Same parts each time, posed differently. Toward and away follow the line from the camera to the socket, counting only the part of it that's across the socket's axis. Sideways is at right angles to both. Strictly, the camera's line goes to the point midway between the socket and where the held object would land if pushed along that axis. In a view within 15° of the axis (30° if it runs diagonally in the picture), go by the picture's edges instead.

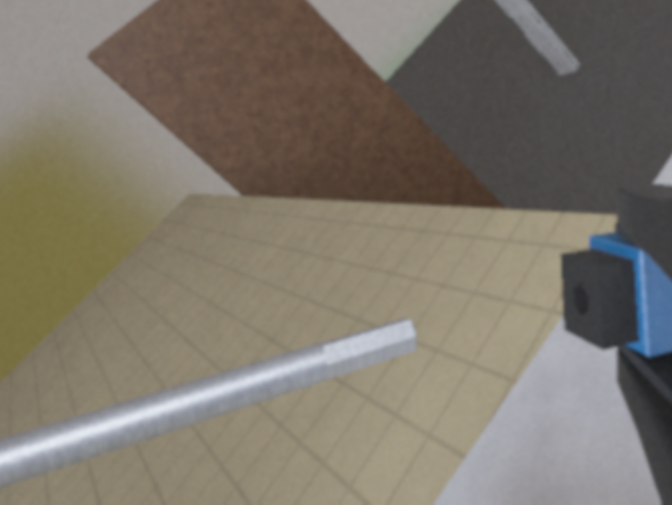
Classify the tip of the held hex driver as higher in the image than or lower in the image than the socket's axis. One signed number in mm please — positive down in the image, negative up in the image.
0
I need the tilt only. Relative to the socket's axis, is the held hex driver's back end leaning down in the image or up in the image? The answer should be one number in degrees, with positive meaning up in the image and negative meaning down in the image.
-6
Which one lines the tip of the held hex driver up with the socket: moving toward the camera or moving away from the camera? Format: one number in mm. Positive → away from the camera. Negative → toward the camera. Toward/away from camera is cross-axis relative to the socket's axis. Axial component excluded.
1
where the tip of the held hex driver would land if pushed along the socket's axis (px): (584, 298)

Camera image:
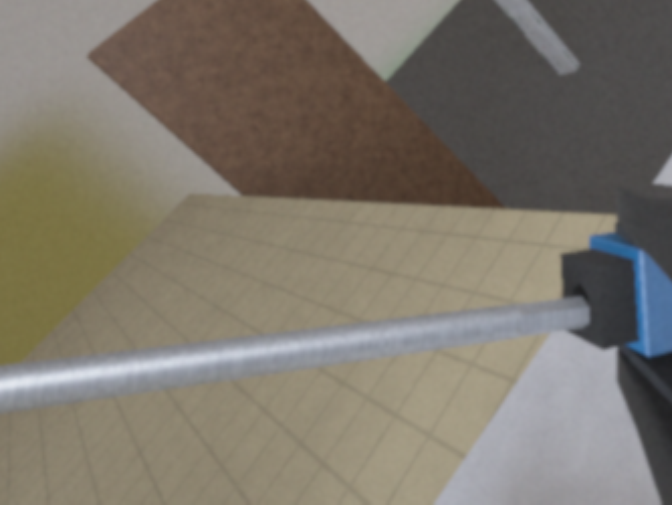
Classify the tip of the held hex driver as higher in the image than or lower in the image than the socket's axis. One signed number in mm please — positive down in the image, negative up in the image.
2
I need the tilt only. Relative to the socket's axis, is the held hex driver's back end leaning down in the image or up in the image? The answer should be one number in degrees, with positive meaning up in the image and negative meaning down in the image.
4
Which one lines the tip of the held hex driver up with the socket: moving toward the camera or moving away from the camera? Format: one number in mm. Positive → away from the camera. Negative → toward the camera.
1
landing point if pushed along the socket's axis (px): (586, 311)

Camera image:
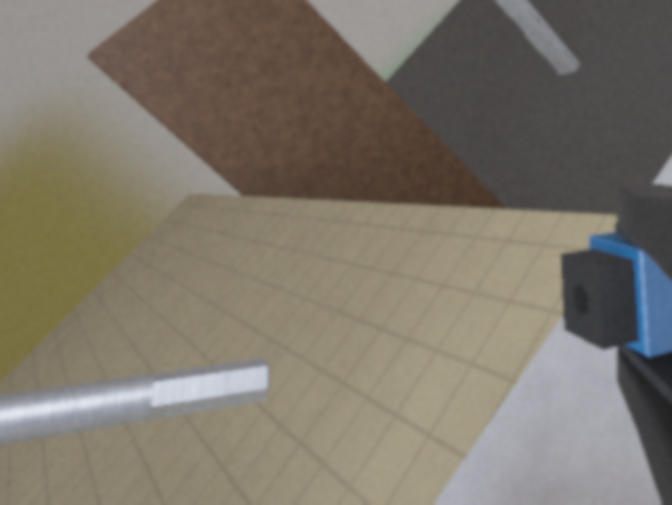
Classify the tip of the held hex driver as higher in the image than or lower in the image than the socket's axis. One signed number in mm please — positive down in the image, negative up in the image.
1
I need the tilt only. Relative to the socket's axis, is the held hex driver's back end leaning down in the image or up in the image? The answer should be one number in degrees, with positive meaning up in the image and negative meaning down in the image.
3
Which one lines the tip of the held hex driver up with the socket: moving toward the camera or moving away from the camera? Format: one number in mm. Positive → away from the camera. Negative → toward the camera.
4
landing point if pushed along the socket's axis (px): (597, 307)

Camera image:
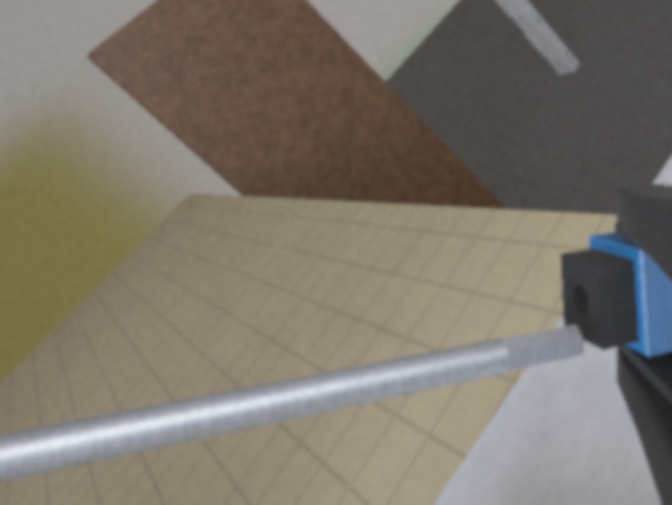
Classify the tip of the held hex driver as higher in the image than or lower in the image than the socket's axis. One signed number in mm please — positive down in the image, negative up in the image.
5
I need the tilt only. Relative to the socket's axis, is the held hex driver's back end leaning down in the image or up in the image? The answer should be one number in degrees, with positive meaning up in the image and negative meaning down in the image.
1
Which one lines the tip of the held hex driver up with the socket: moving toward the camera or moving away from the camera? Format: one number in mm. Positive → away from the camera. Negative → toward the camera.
2
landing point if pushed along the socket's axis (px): (598, 335)

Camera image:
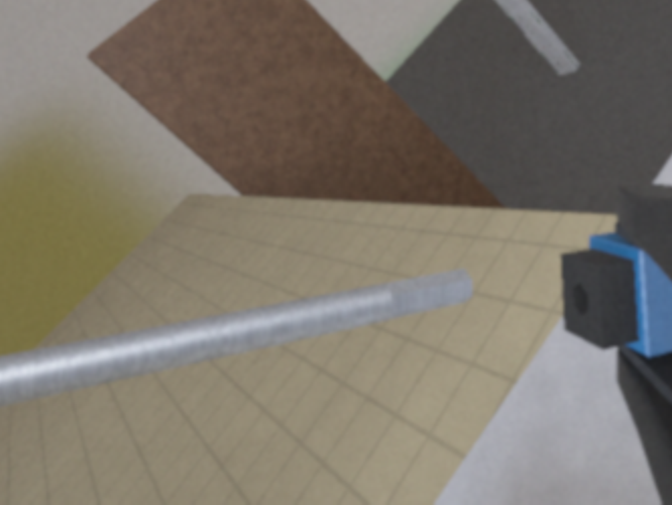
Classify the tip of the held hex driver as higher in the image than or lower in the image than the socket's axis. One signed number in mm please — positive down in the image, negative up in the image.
-4
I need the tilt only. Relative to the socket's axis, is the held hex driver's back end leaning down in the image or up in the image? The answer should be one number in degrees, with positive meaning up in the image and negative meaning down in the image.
-2
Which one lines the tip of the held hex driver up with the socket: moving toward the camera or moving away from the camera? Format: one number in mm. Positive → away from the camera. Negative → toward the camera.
4
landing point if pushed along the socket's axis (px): (587, 263)
